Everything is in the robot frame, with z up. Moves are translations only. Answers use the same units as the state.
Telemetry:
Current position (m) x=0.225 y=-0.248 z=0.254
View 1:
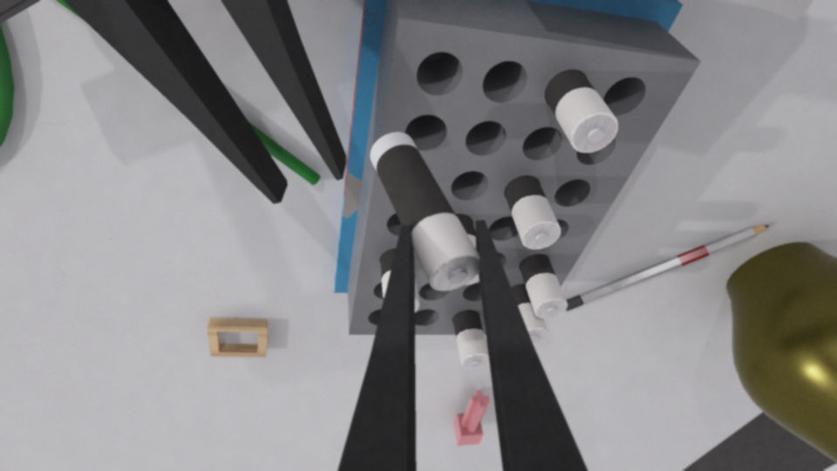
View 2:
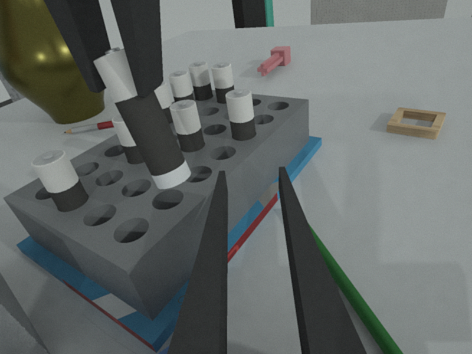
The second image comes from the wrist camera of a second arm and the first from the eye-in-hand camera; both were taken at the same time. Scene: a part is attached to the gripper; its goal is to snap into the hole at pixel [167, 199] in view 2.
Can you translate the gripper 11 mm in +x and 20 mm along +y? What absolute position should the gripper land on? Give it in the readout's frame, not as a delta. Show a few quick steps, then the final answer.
Now at x=0.225 y=-0.248 z=0.254
Move by x=0.011 y=0.020 z=0.000
x: 0.225 + 0.011 = 0.236
y: -0.248 + 0.020 = -0.228
z: 0.254 + 0.000 = 0.254
Final answer: x=0.236 y=-0.228 z=0.254
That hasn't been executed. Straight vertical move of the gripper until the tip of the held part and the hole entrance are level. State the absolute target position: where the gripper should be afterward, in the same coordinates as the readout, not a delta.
x=0.225 y=-0.248 z=0.237
